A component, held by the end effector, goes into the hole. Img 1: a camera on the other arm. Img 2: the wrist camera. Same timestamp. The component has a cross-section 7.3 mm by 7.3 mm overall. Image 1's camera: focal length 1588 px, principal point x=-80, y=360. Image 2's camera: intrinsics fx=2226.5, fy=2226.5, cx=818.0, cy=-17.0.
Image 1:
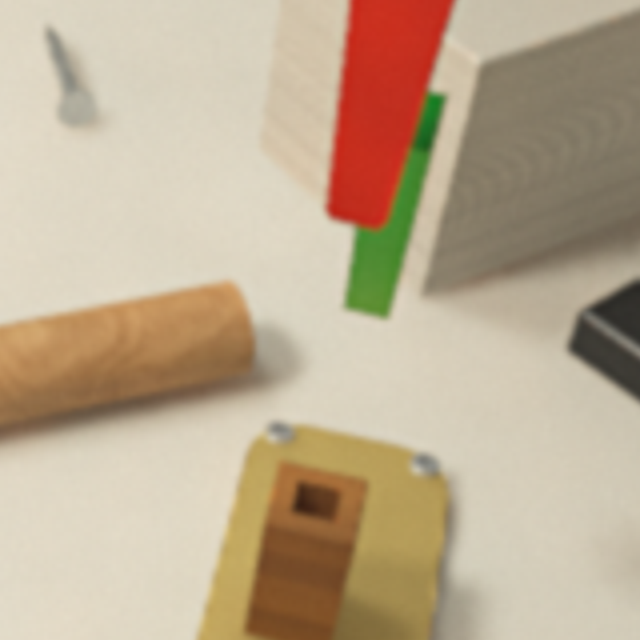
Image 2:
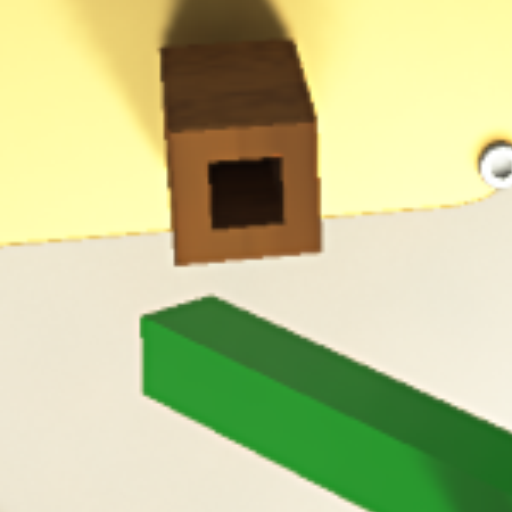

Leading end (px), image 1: x=371, y=294
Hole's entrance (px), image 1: x=317, y=500
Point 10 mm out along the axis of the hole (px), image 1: x=325, y=461
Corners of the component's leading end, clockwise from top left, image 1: x=353, y=266, x=400, y=277, x=389, y=321, x=341, y=310
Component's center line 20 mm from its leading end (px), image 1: x=379, y=254
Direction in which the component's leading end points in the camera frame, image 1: [0.21, 0.24, 0.95]
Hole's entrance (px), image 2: x=246, y=193
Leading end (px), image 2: x=175, y=342
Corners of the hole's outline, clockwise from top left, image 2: x=207, y=162, x=281, y=156, x=284, y=223, x=211, y=229
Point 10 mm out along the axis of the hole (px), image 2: x=252, y=226
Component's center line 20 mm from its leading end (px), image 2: x=317, y=412
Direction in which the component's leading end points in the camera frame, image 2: [-0.76, -0.19, 0.62]
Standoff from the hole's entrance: 40.3 mm
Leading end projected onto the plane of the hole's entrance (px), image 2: x=162, y=189
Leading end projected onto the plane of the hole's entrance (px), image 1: x=332, y=466

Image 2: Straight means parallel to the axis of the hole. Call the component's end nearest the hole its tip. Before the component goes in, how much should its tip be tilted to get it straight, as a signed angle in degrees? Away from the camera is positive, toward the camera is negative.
+3°

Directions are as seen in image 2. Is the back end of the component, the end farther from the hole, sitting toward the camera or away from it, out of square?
Away from it

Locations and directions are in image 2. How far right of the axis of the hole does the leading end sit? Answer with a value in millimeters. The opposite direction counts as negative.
-8.3

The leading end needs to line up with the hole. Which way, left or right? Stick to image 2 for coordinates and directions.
Right

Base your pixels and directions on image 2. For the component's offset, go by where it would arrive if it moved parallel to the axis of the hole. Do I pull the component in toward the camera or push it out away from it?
Push it out away from the camera, 1.8 mm.

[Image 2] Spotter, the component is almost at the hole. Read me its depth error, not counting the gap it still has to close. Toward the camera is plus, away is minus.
+1.8 mm

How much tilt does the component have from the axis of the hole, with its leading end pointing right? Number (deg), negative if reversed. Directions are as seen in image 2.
-32

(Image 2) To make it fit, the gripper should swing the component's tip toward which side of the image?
Right

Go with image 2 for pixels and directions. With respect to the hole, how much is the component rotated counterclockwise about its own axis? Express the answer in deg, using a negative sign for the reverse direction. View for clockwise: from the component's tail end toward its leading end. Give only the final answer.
-2

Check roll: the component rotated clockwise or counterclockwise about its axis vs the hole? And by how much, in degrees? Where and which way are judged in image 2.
2° clockwise
